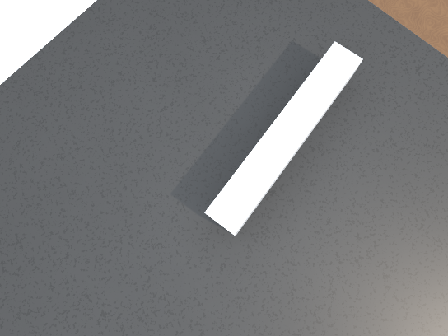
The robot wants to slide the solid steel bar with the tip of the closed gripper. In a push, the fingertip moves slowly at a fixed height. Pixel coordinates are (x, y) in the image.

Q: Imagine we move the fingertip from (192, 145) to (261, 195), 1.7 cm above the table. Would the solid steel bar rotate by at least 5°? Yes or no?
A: Yes
